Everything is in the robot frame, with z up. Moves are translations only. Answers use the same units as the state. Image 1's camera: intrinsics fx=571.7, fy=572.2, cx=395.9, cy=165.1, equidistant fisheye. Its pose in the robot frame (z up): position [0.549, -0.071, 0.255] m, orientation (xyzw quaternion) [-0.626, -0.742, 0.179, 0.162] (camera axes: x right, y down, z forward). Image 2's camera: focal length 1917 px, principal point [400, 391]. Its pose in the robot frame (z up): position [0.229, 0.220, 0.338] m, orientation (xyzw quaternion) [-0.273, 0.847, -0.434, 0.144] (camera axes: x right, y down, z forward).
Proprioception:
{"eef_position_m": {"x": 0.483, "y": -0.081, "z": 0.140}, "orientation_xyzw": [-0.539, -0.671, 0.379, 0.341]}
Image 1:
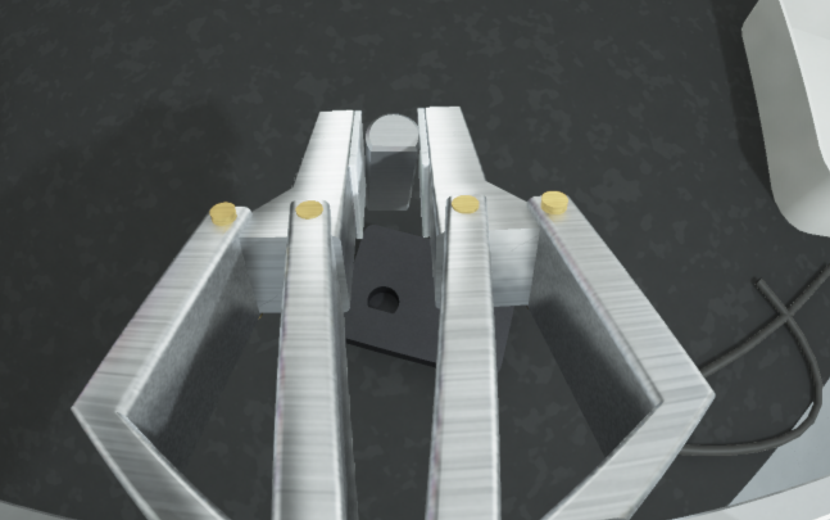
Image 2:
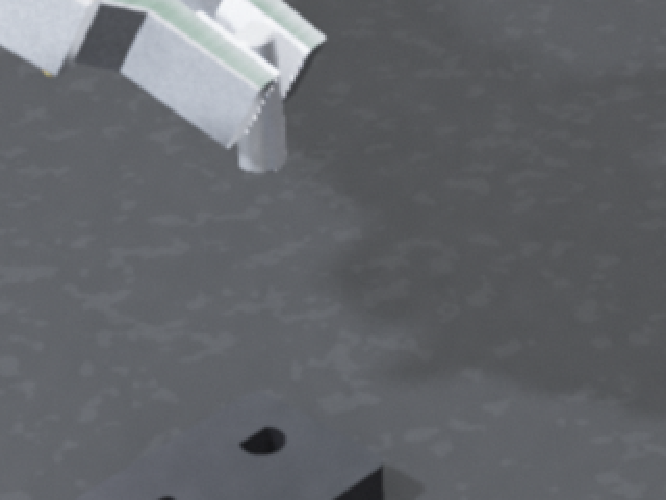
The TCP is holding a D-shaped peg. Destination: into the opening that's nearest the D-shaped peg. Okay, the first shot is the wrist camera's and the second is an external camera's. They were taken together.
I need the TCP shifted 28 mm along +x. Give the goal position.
{"x": 0.511, "y": -0.081, "z": 0.140}
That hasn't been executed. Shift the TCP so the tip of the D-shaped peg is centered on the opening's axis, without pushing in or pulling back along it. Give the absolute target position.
{"x": 0.489, "y": -0.081, "z": 0.140}
